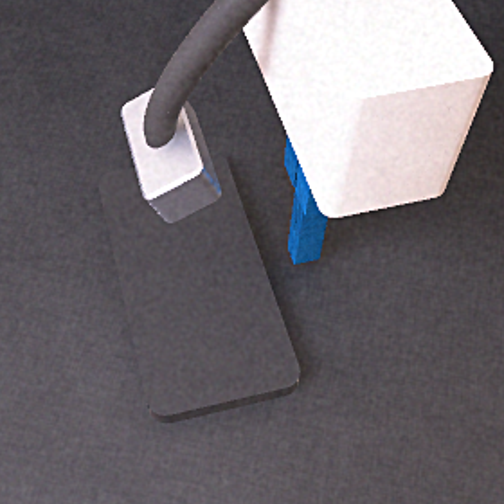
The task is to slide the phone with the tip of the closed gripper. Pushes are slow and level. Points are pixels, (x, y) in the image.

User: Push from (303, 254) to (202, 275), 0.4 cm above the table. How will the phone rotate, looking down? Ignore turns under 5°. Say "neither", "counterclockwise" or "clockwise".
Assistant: neither

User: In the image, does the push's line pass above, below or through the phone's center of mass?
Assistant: Through it

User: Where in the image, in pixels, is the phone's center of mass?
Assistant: (191, 274)

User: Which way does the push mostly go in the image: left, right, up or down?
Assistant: left
